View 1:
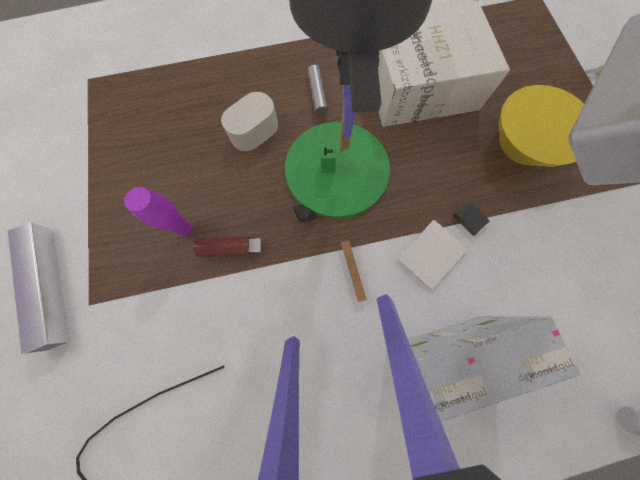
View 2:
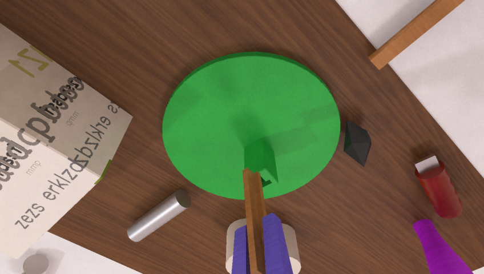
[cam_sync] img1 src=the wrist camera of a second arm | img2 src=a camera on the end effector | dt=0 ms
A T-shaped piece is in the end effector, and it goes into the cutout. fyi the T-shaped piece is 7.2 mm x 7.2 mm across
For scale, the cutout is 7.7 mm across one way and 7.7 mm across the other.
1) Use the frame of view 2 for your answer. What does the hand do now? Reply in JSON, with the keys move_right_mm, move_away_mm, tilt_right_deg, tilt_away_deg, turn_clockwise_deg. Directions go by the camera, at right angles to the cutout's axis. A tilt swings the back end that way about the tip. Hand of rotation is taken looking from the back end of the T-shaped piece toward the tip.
{"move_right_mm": 5.6, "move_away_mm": 11.4, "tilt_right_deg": -2, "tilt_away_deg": 1, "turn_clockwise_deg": 5}
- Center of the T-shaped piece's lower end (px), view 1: (343, 148)
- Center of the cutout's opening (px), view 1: (328, 151)
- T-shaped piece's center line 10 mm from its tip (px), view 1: (344, 141)
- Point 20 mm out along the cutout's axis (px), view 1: (328, 136)
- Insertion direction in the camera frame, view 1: [0.01, 0.26, 0.97]
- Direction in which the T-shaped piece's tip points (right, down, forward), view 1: [0.01, 0.21, 0.98]
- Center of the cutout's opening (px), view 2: (261, 181)
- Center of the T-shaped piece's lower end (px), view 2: (249, 173)
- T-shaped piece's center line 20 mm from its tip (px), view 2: (253, 205)
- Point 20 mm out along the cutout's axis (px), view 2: (264, 213)
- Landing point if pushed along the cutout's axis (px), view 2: (249, 165)
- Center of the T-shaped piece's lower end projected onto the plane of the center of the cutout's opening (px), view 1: (343, 151)
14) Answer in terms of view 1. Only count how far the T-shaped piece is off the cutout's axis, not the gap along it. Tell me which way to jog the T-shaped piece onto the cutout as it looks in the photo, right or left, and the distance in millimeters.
Left, 12.7 millimeters
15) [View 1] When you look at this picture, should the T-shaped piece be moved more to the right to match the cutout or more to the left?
left
